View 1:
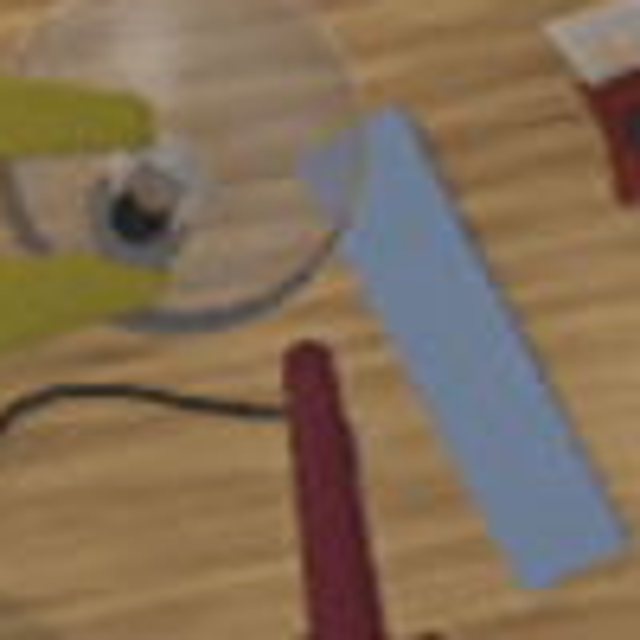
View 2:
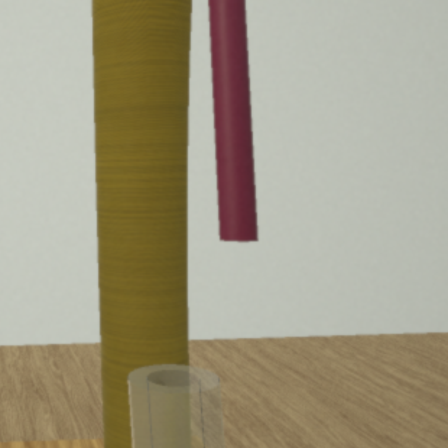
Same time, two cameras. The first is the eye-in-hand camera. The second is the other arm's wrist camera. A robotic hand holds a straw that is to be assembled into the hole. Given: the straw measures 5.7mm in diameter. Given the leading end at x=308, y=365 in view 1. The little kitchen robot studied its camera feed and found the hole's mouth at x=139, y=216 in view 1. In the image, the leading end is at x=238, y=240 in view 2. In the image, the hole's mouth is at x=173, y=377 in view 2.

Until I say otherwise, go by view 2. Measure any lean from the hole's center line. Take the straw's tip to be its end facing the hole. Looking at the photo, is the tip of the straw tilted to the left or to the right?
To the left.
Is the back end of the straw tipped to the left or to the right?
right
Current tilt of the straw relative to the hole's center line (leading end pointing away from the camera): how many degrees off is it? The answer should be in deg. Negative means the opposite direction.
-3
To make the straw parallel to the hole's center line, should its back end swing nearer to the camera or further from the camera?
Nearer
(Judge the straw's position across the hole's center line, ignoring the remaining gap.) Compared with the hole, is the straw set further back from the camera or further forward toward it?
Further back
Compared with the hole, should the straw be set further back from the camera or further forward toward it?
Further forward
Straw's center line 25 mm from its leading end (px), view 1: x=317, y=425
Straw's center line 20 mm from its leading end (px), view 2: x=232, y=114
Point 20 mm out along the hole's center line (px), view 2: x=162, y=225
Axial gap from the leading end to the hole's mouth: 15.3 mm
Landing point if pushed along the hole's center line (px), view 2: x=246, y=338
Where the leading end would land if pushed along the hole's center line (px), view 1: x=310, y=338
